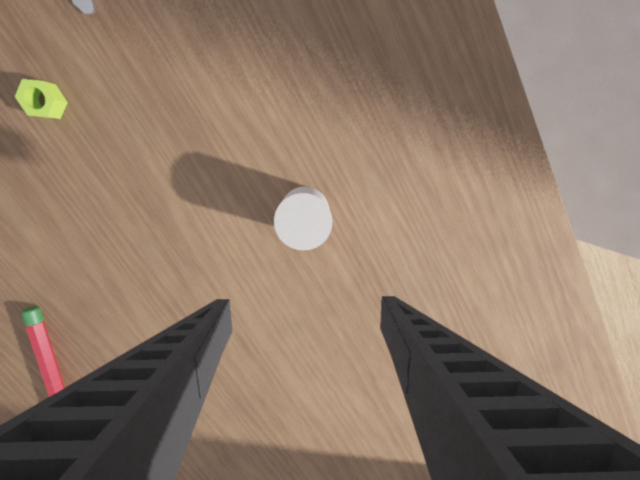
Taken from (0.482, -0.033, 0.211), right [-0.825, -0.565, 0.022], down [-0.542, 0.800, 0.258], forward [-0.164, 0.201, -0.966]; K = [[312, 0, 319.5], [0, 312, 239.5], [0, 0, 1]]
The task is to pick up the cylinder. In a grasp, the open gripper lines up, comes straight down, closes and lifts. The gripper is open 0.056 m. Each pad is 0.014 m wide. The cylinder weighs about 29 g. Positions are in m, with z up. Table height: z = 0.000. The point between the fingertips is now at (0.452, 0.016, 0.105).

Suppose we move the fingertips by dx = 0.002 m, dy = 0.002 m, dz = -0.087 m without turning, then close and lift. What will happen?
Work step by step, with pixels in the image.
Open fingertips: (261, 249) and (348, 248)
Their height above the table: 0.018 m
Way in: clear.
The fingers overlap it by 0.021 m from their tips.
They meet a corner or a slope.
That's too steep for friction to hold.
Answer: It slips out as the fingers close.

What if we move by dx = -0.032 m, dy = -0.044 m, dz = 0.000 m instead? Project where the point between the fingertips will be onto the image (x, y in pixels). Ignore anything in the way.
(447, 268)

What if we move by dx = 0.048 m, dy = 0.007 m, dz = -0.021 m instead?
(201, 244)

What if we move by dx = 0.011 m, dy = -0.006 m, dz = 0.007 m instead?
(289, 294)

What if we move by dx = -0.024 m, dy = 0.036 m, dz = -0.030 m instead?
(308, 363)

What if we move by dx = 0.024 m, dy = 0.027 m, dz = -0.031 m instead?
(234, 298)

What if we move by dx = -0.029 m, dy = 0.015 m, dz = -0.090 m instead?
(332, 286)

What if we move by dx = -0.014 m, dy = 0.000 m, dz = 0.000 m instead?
(335, 331)

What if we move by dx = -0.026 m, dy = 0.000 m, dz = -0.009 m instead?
(359, 335)
